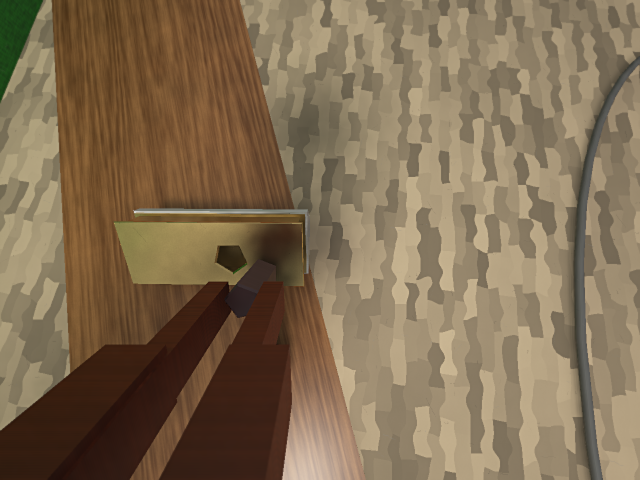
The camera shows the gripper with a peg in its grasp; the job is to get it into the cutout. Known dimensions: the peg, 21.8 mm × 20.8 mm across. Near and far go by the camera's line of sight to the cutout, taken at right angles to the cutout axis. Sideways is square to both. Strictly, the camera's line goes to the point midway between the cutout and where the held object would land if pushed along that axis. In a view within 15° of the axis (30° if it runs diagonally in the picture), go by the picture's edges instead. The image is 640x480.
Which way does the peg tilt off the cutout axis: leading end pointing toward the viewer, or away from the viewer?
away
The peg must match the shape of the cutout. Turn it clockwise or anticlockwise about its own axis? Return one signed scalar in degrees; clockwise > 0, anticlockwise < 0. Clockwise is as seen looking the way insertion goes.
-22
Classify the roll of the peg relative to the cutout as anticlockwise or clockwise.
clockwise
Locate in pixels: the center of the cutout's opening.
(230, 258)
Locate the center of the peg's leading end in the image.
(263, 273)
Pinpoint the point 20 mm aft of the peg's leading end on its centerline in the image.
(255, 284)
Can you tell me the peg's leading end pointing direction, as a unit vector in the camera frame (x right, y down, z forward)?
[0.04, -0.26, 0.96]
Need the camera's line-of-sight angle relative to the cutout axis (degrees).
32
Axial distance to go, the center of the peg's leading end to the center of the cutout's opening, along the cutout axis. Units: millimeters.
2.6 mm
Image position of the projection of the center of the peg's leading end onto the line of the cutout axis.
(229, 260)
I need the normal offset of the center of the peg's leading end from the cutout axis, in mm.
25.6
